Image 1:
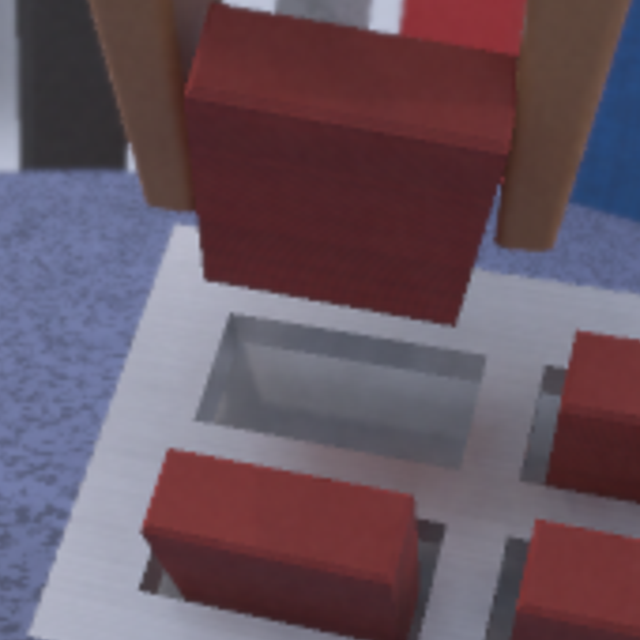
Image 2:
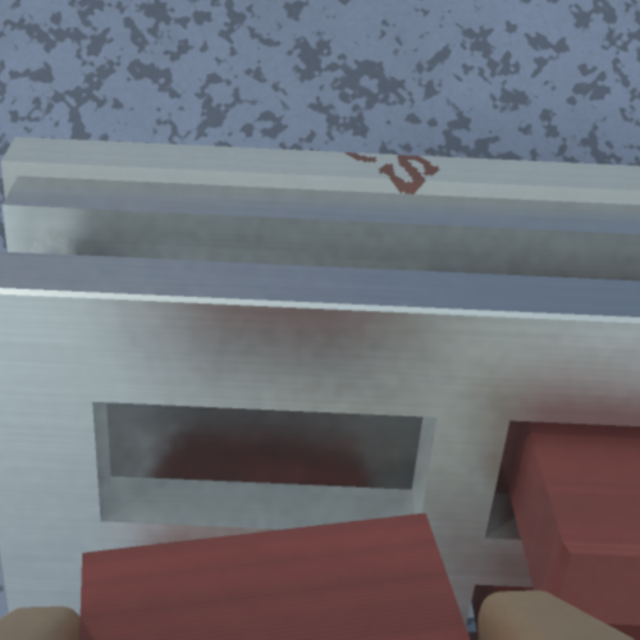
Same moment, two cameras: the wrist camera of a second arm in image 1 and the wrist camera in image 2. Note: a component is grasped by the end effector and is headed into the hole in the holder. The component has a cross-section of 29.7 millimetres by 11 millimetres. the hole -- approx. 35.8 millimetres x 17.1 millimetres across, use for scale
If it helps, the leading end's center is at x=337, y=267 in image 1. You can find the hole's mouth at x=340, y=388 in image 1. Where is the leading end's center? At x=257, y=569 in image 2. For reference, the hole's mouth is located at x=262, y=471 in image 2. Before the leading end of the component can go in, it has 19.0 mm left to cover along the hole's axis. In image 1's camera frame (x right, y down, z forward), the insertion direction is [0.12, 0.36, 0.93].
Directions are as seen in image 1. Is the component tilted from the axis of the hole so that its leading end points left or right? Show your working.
Leading end at x=337, y=267
30 mm back along its center line: x=355, y=87
If it were straight, that would be at x=308, y=73
The difference has a component of 43.2 px right
At about 10.83 px/mm, that's 43.2 / 10.83 = 4.0 mm
Its back end leans asin(4.0 / 30) = 8° that way, so its leading end points left
So: Left

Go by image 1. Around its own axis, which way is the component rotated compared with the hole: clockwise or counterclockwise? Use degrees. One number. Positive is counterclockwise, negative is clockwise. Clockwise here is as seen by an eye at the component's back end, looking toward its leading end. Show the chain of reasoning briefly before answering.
Across its leading end, its midline runs from x=220, y=245 to x=455, y=288
Matched to the hole, that would run from x=222, y=238 to x=453, y=295
So it's rolled about 4° counterclockwise
So: 4

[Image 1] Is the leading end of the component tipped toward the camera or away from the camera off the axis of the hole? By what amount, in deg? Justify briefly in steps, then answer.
Leading end at x=337, y=267
30 mm back along its center line: x=355, y=87
If it were straight, that would be at x=308, y=73
The difference has a component of 19.6 px toward the camera
At about 8.33 px/mm, that's 19.6 / 8.33 = 2.4 mm
Its back end leans asin(2.4 / 30) = 5° that way, so its leading end points away from the camera
So: Away, 5 degrees

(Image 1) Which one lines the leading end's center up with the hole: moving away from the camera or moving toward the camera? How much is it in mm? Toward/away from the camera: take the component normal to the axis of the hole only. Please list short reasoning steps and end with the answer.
Image 1: leading end at x=337, y=267, hole at x=340, y=388
Image 2: leading end at x=257, y=569, hole at x=262, y=471
Let g be the gap along the axis, d the offset away from image 1's camera, and s the offset to the right in image 1
s ≈ 2.1 mm
In image 1 it looks 14.0 mm out along the axis: 0.5 g + 0.86 d - 0.01 s = 14.0
In image 2 it looks 8.6 mm out along the axis: 0.67 g - 0.69 d - 0.28 s = 8.6
Solving: g = 19.1 mm, d = 5.2 mm
So: Toward, 5.2 mm

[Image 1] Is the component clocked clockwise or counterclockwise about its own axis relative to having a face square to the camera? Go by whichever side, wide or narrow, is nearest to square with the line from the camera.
Clockwise

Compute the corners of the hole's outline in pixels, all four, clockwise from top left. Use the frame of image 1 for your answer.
x=229, y=312, x=487, y=355, x=459, y=470, x=194, y=420

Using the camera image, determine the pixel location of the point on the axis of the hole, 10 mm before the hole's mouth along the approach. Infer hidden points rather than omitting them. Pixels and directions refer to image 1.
x=332, y=347

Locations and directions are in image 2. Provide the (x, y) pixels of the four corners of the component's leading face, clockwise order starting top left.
x=92, y=551, x=414, y=513, x=409, y=585, x=105, y=622

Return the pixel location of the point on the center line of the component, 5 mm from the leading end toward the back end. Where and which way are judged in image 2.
x=264, y=614

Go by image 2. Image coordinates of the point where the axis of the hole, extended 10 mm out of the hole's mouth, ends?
x=259, y=539

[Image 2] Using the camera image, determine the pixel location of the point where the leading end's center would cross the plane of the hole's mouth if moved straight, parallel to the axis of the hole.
x=263, y=431

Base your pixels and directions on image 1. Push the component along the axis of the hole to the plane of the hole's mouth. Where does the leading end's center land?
x=350, y=352

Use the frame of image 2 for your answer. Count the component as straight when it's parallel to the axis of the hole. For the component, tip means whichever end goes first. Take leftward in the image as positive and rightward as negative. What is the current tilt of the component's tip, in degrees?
9°

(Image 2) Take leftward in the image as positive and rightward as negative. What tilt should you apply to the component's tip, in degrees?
-9°
